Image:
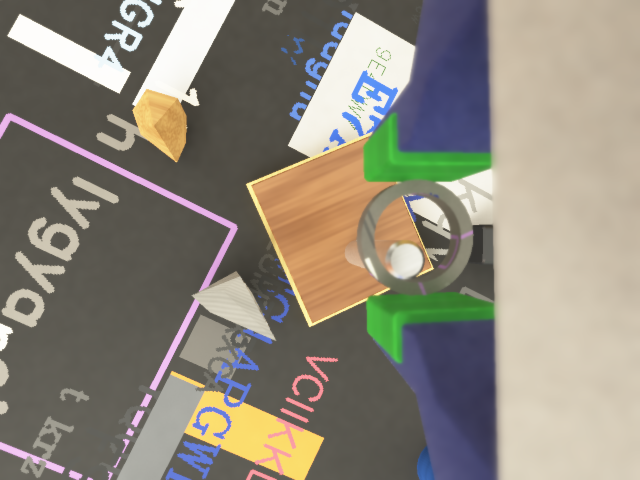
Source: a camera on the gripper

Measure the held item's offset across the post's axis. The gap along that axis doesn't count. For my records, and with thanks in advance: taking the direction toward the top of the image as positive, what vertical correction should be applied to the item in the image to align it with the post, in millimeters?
-6.1 mm
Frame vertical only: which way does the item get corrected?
Toward the bottom
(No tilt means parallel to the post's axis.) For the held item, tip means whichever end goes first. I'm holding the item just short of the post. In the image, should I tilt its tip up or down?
Down
